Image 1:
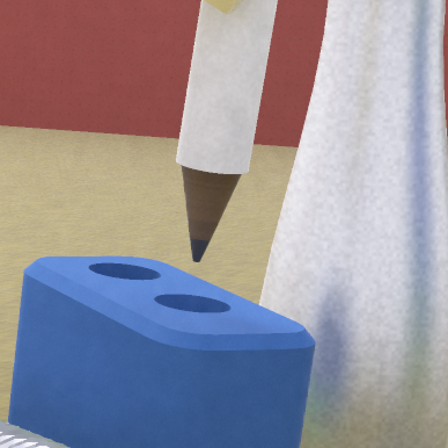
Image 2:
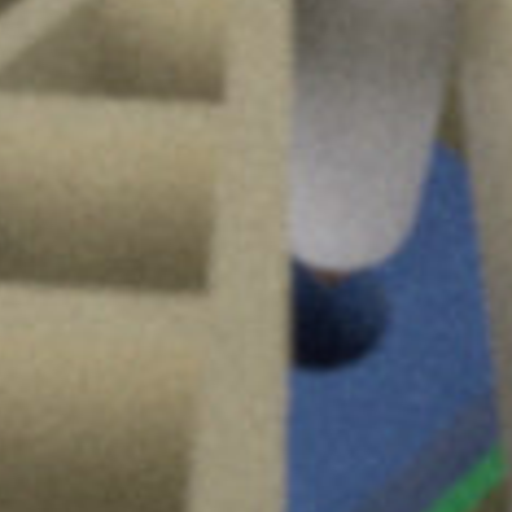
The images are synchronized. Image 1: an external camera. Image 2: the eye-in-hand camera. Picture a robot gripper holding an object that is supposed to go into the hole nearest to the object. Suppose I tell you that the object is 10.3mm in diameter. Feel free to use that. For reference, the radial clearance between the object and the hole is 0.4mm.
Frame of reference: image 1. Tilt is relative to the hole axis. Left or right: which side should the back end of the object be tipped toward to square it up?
Left
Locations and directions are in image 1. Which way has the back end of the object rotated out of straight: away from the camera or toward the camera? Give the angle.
Toward the camera, 2°
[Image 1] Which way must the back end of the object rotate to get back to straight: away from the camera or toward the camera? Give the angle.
Away from the camera, 2°
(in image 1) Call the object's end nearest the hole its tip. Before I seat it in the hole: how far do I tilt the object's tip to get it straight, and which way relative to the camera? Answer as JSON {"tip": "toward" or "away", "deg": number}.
{"tip": "toward", "deg": 2}
